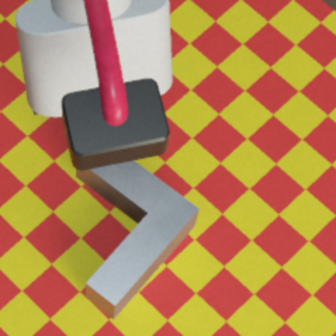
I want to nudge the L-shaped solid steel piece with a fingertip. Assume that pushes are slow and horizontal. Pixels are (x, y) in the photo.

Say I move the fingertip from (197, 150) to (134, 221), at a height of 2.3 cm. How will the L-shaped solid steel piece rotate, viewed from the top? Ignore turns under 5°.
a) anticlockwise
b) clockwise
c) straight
c
